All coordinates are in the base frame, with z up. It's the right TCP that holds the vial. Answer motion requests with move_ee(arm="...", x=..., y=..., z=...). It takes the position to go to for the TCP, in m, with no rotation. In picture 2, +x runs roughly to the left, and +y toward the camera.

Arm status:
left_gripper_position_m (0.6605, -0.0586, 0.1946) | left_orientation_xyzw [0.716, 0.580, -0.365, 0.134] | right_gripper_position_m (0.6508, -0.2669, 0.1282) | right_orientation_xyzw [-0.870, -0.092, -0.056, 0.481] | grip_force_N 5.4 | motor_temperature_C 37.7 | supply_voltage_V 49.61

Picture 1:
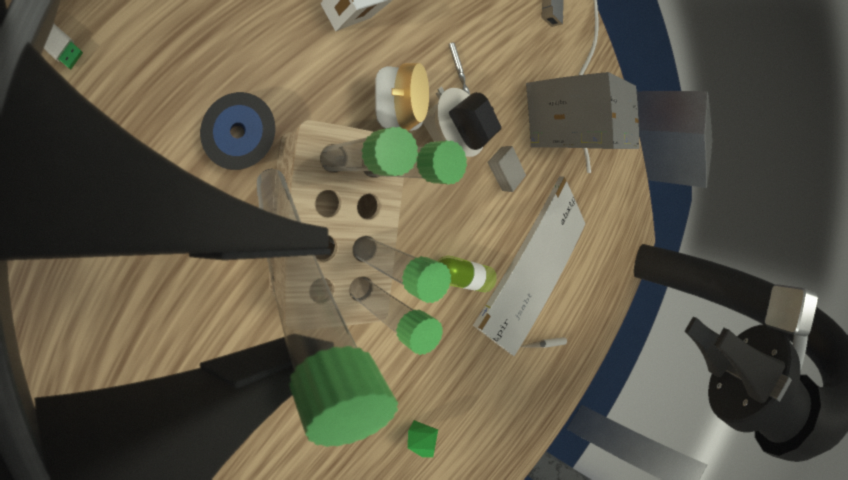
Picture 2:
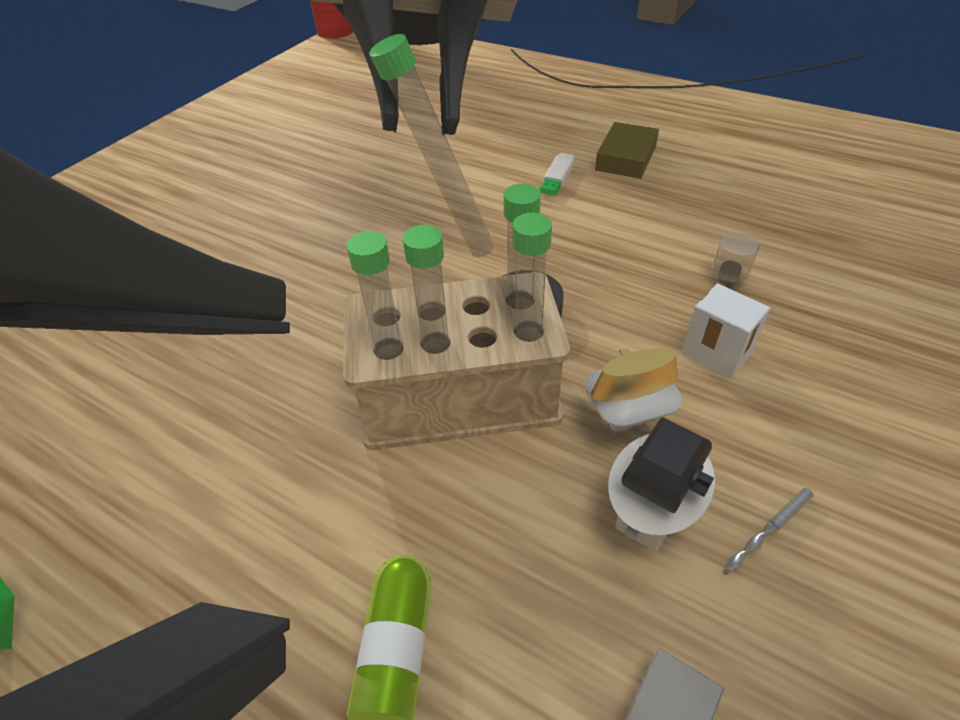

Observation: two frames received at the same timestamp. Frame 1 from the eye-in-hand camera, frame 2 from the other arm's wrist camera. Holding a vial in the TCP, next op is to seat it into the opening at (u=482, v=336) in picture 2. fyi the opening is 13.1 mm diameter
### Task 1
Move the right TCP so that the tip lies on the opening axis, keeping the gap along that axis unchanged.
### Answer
move_ee(arm="right", x=0.6540, y=-0.2153, z=0.1282)
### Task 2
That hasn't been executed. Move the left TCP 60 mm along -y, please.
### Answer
move_ee(arm="left", x=0.6605, y=-0.1186, z=0.1946)
